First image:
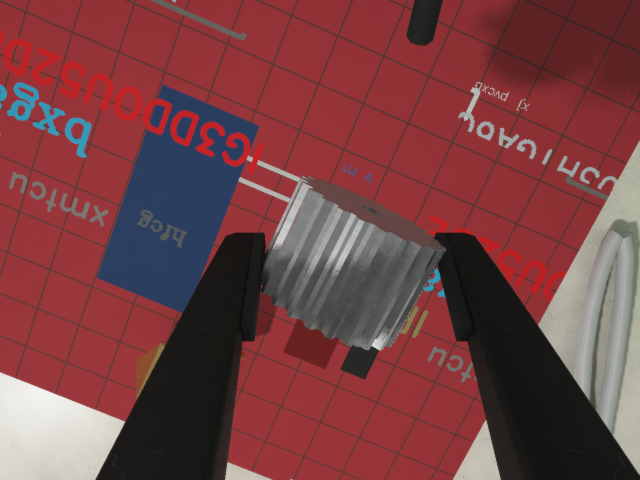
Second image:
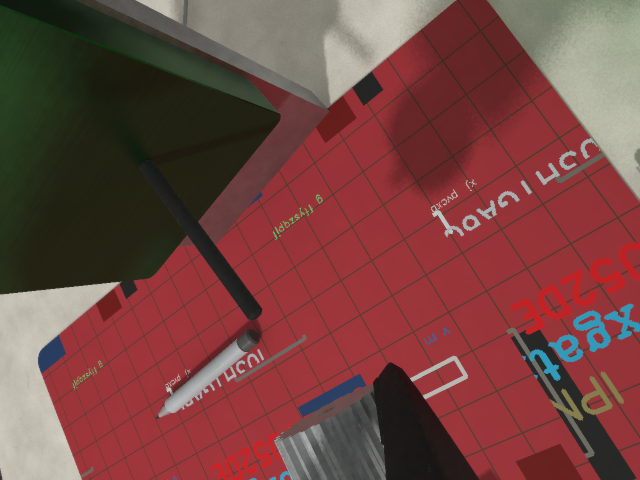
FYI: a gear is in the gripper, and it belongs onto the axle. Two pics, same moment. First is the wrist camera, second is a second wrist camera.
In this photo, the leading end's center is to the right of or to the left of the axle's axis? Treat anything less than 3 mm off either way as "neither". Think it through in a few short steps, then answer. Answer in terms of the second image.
Leading end at (327, 410), axle at (257, 316)
Gap along the axis ≈ 32.5 mm
Pushed straight on, it lands at (259, 317)
Its miss has a component of 1.5 px right
Scale that way ≈ 3.52 px/mm
Offset = 1.5 / 3.52 = 0.4 mm
Answer: neither
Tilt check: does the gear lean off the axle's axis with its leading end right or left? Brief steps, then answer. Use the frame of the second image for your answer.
Leading end at (327, 410)
10 mm back along its center line: (345, 445)
If it were straight, that would be at (350, 442)
The difference has a component of 6.6 px left
At about 3.83 px/mm, that's 6.6 / 3.83 = 1.7 mm
Its tail end leans asin(1.7 / 10) = 10° that way, so its leading end points right
Answer: right
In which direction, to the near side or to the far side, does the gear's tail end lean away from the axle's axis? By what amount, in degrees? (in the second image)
far side, 9°
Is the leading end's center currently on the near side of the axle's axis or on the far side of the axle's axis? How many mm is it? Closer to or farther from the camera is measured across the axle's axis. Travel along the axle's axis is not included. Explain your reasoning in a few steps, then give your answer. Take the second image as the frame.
The second image: leading end at (327, 410), axle at (257, 316)
The first image: leading end at (373, 211), axle at (418, 43)
Let g be the gap along the axis, d the offset away from the second image's camera, and s the offset to the right in the second image
s ≈ 0.4 mm
In the second image it looks 31.8 mm out along the axis: 0.96 g + 0.26 d = 31.8
In the first image it looks -0.8 mm across the axis (right is positive): -0.63 d + 0.78 s = -0.8
Solving: g = 32.6 mm, d = 1.8 mm
Answer: far side, 1.8 mm
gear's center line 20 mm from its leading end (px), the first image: (330, 295)
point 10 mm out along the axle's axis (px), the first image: (404, 98)
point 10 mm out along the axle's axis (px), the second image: (277, 344)
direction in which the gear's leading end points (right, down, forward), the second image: [-0.46, -0.87, 0.19]
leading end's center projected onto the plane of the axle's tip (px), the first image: (413, 44)
